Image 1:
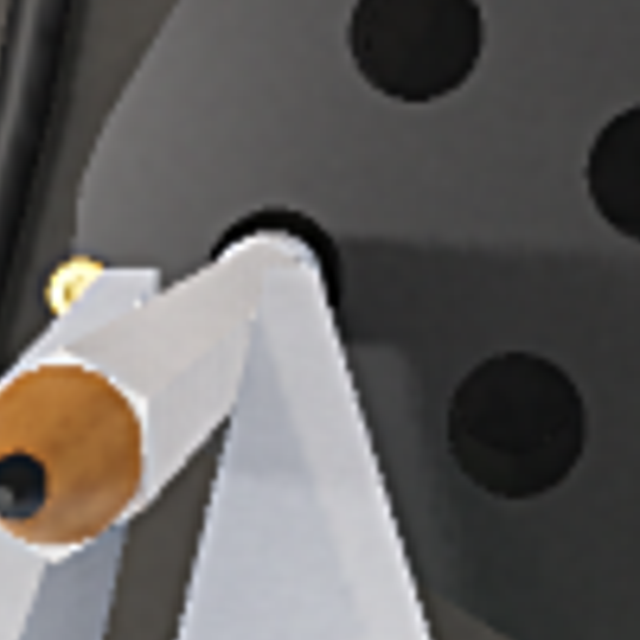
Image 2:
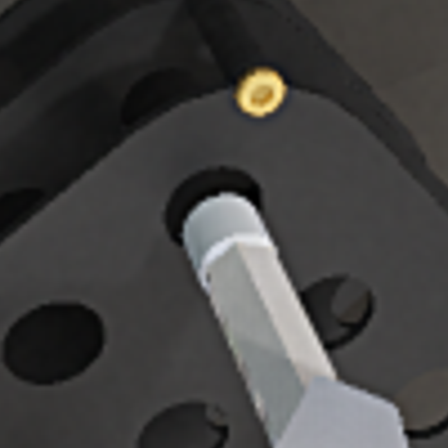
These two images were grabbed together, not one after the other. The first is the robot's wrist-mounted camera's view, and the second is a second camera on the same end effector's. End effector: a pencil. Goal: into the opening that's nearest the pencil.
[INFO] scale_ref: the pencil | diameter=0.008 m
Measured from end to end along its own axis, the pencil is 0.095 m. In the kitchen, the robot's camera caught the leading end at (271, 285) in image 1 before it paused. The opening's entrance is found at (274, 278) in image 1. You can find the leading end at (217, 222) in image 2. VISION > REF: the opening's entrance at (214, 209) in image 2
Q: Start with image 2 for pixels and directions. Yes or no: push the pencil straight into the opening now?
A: Yes. It's lined up and straight, so push it straight in.
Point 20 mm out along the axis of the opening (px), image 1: (246, 300)
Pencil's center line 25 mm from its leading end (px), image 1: (233, 314)
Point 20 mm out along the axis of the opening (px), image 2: (265, 319)
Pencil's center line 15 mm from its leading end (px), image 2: (255, 305)
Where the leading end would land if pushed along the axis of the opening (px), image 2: (211, 209)
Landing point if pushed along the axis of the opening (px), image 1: (275, 282)
